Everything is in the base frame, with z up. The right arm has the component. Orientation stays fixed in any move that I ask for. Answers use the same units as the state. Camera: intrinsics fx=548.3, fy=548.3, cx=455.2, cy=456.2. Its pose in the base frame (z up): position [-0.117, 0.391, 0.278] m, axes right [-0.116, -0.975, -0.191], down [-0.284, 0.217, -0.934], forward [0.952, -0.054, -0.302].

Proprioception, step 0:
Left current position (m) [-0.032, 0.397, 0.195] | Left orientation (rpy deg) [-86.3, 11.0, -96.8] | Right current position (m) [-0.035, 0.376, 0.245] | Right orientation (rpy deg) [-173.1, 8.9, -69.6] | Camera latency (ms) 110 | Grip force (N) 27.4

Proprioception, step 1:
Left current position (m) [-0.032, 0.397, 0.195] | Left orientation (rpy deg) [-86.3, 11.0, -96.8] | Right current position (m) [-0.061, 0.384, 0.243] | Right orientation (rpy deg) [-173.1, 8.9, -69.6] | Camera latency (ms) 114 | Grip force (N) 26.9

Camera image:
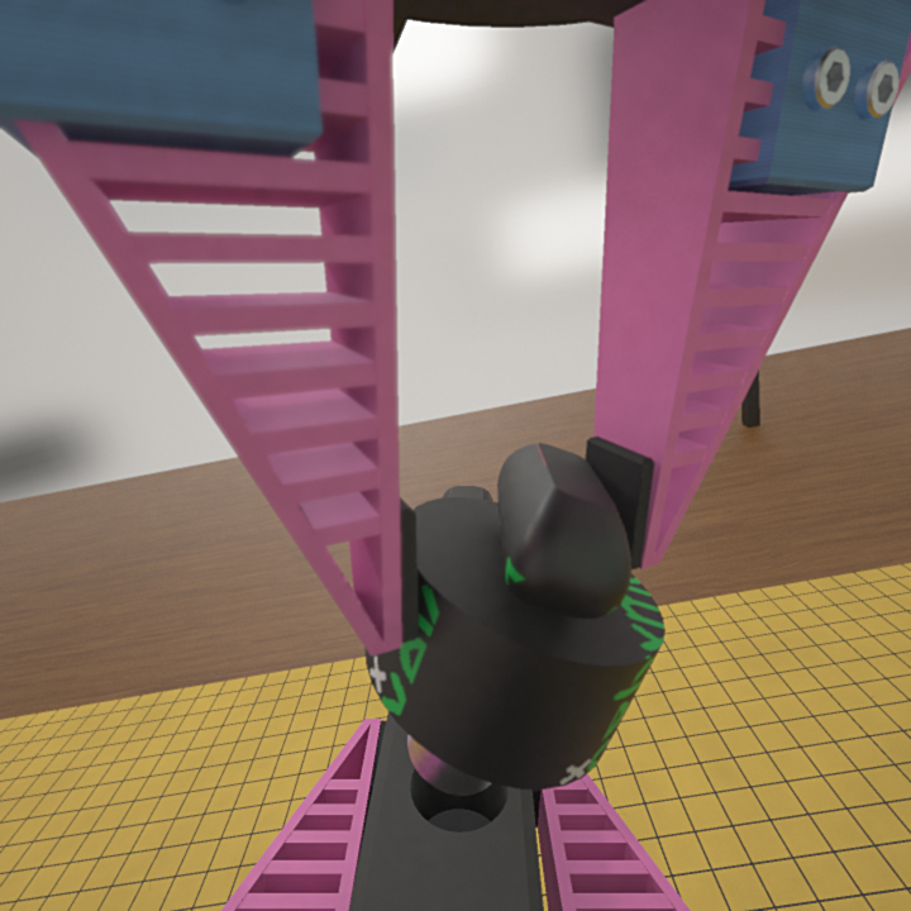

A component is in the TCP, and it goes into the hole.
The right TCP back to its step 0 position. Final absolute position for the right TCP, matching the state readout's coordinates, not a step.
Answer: [-0.035, 0.376, 0.245]

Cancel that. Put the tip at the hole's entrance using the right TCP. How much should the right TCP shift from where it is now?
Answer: [0.004, 0.000, -0.010]
